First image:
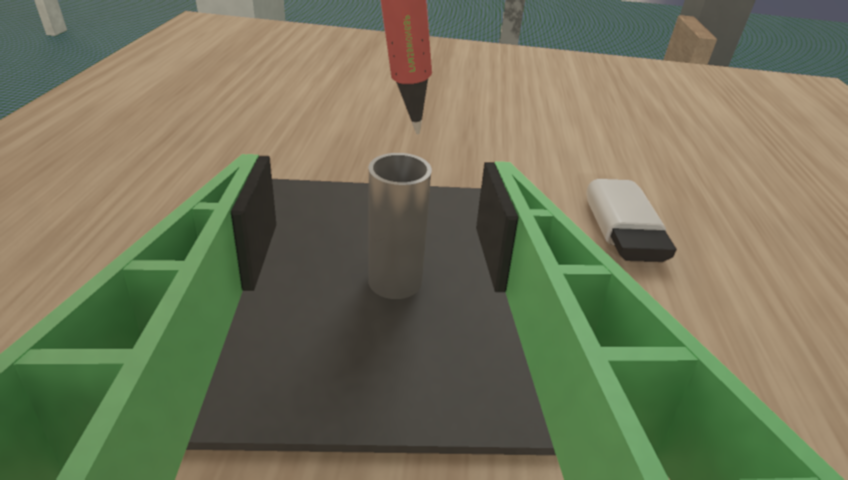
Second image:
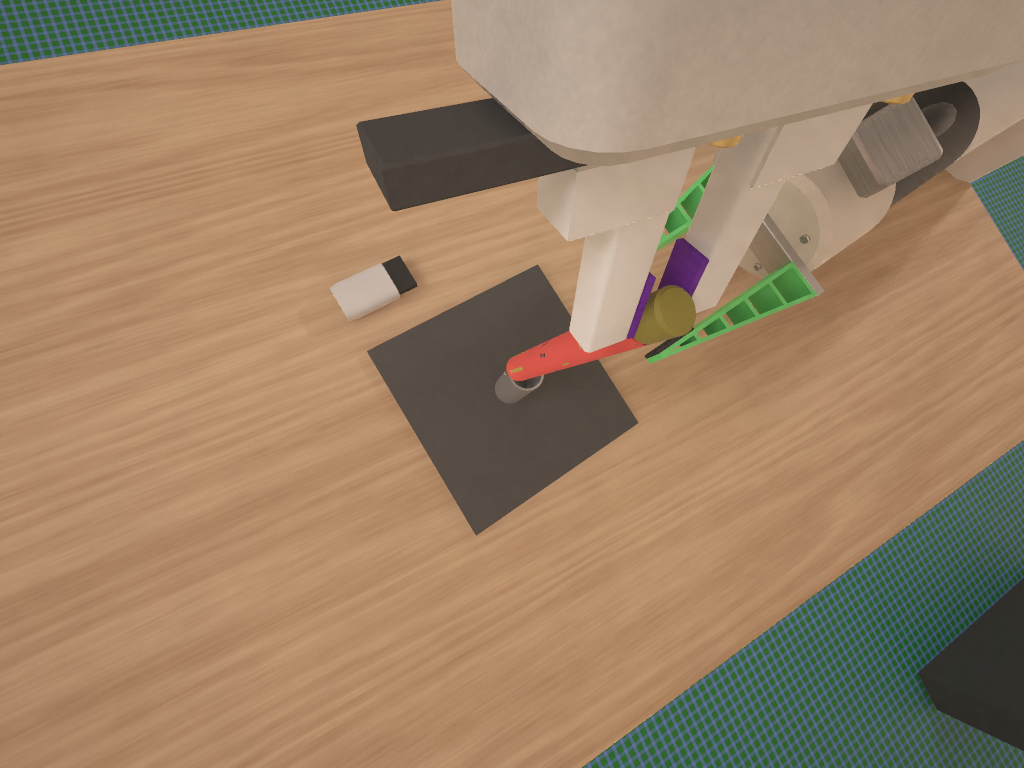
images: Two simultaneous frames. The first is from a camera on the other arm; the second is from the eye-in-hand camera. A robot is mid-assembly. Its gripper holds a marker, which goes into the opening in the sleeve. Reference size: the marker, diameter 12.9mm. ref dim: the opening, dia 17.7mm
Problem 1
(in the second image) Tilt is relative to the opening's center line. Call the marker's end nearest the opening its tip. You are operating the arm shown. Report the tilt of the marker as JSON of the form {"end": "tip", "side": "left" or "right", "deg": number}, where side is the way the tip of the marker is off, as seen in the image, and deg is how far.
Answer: {"end": "tip", "side": "left", "deg": 8}
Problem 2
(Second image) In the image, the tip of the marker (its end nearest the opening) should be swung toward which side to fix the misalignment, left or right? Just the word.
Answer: right
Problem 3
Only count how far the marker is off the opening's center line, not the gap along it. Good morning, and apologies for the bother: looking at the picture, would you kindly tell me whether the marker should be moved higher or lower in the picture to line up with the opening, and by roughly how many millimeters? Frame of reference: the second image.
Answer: Higher, by 2.1 mm
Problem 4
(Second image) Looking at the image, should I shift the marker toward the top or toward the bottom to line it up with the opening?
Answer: Shift it toward the top of the image.
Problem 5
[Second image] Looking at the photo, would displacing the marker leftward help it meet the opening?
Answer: No
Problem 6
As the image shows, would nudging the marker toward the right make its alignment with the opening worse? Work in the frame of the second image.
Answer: No
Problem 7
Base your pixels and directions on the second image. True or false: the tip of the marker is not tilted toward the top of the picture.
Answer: False
